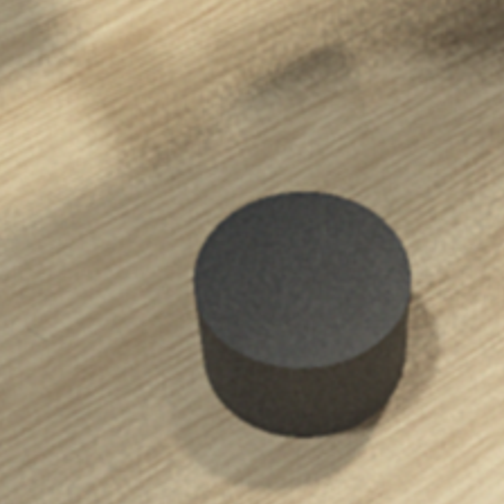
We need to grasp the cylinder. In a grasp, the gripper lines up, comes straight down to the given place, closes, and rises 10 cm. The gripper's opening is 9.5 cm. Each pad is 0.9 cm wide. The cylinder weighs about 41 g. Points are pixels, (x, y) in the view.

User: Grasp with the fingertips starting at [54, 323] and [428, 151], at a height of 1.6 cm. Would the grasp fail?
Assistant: Yes
